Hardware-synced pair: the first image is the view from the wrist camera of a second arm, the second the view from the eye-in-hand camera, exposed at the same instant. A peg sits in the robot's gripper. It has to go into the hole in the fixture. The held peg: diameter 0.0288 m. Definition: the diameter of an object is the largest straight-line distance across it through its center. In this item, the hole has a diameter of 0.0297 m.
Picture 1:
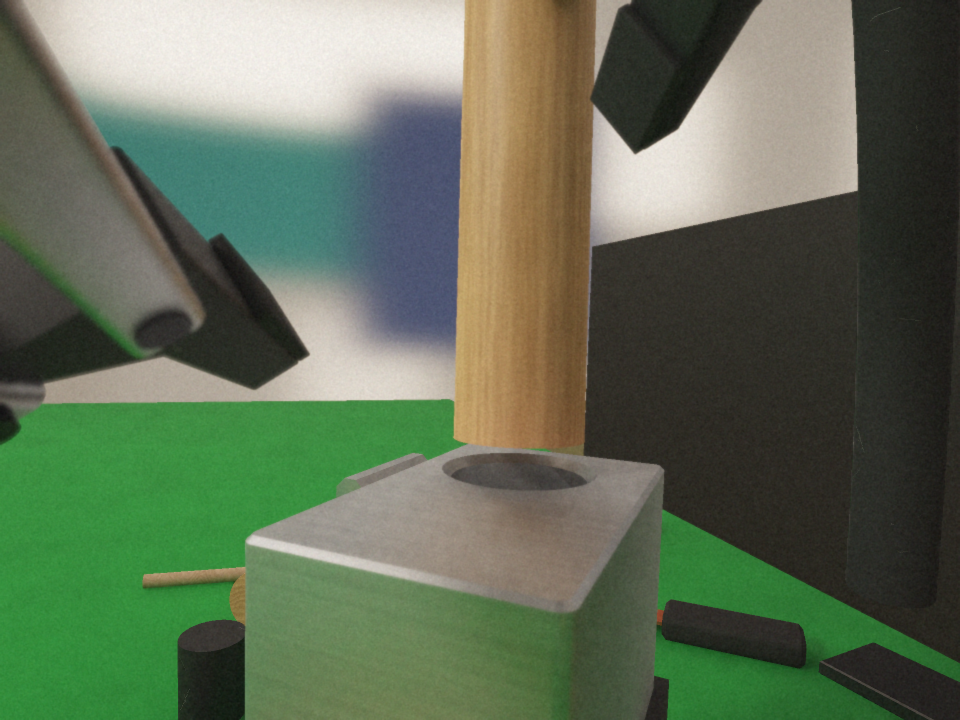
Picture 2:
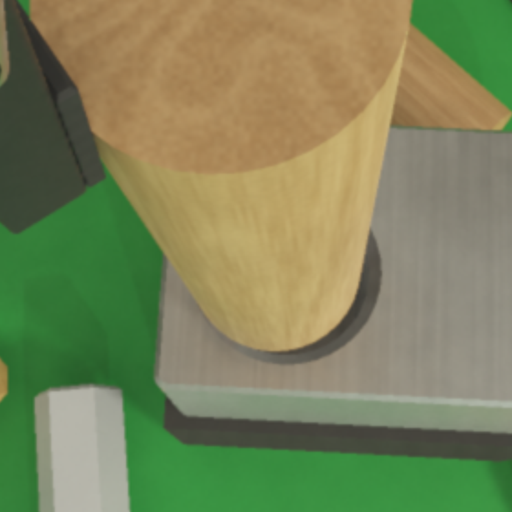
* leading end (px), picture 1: (518, 438)
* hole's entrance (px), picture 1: (518, 469)
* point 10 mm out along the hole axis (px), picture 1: (520, 424)
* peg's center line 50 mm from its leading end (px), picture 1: (524, 212)
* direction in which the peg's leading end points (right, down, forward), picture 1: [-0.03, 1.00, 0.01]
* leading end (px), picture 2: (275, 266)
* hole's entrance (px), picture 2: (286, 270)
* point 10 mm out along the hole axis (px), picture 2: (287, 256)
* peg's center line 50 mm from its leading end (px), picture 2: (258, 185)
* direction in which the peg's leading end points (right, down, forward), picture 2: [0.06, 0.20, 0.98]
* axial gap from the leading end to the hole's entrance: 6.4 mm
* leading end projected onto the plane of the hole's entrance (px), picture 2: (274, 275)
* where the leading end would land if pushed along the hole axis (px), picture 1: (517, 467)

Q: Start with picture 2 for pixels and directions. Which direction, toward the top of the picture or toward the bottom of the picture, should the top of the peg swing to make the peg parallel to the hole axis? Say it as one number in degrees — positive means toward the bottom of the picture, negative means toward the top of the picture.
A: -1

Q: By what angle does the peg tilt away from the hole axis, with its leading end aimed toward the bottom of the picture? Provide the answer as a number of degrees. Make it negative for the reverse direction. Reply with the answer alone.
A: -1

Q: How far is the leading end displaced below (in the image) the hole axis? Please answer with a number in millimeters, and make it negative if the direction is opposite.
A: 0.9

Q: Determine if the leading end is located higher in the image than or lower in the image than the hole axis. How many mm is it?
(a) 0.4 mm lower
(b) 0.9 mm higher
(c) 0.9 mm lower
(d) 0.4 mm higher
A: c

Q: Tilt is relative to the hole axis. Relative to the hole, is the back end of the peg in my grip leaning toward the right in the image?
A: No
